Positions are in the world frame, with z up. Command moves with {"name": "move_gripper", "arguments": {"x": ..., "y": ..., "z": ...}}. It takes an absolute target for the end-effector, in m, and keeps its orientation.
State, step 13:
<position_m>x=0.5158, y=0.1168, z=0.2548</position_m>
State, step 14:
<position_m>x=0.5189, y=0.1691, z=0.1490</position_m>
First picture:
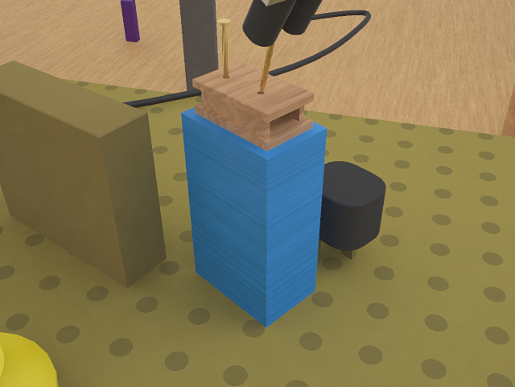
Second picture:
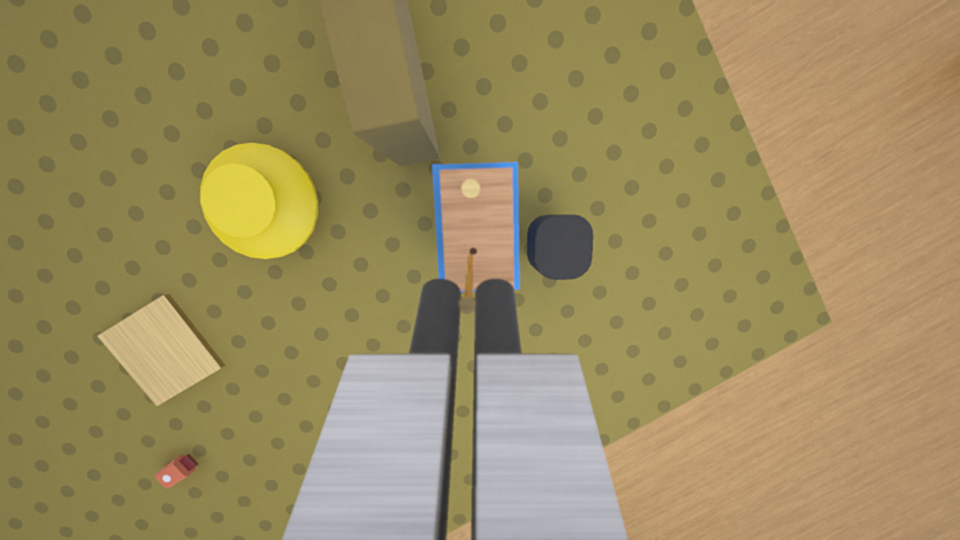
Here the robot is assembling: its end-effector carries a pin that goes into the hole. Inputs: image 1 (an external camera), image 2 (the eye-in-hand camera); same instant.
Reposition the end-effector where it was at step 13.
{"name": "move_gripper", "arguments": {"x": 0.5158, "y": 0.1168, "z": 0.2548}}
